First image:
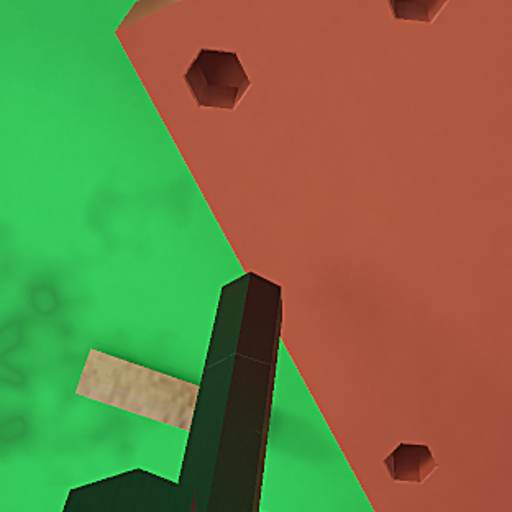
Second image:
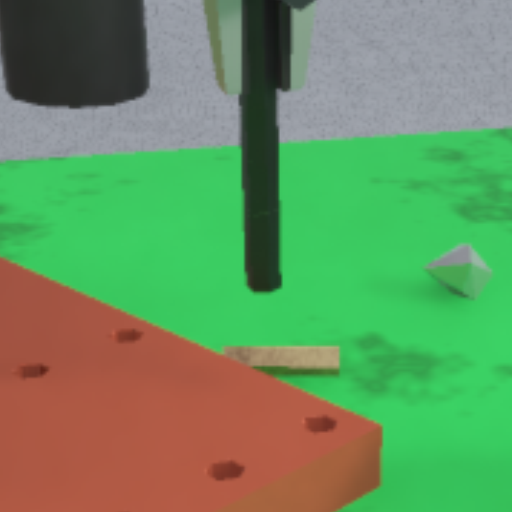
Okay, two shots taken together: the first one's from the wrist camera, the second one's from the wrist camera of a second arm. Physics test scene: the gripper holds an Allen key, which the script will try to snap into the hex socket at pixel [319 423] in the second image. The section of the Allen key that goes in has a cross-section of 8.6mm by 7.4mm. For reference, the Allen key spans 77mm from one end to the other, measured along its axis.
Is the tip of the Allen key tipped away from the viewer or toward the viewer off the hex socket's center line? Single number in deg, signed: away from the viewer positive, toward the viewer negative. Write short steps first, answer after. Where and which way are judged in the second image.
If it were straight, the Allen key would be seen about 67° from end-on
It's seen about 68° from end-on
Its rear end leans 68 - 67 = 1° away from the viewer, so its tip points toward the viewer
Final answer: -1

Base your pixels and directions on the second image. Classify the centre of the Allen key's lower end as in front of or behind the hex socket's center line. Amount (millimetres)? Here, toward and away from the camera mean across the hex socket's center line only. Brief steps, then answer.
The second image: tip at (263, 288), hex socket at (319, 423)
The first image: tip at (252, 299), hex socket at (217, 80)
Let g be the gap along the axis, d the offset away from the second image's camera, and s the offset to the right in the second image
s ≈ -12.6 mm
In the second image it looks 32.5 mm out along the axis: 0.88 g + 0.48 d + 0.01 s = 32.5
In the first image it looks 23.6 mm out along the axis: 0.31 g + 0.95 d + 0.03 s = 23.6
Solving: g = 28.4 mm, d = 16.0 mm
Final answer: 16.0 mm behind

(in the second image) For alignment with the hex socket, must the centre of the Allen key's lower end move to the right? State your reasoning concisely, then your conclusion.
Tip at (263, 288), hex socket at (319, 423)
Gap along the axis ≈ 28.5 mm
Pushed straight in, it lands at (266, 394)
Its miss has a component of 51.8 px to the left
Scale that way ≈ 4.12 px/mm
Offset = 51.8 / 4.12 = 12.6 mm
Final answer: Yes

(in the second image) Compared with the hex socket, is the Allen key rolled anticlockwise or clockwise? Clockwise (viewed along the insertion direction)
Clockwise
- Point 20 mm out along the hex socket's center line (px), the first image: (200, 129)
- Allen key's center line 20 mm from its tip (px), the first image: (238, 385)
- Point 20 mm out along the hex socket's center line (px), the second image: (318, 348)
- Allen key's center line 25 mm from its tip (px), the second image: (260, 187)
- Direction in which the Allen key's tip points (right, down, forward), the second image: [-0.04, 0.88, 0.47]
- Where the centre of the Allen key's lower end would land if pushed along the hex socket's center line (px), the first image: (267, 209)

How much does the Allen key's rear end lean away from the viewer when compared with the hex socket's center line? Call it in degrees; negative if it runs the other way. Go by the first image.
+1
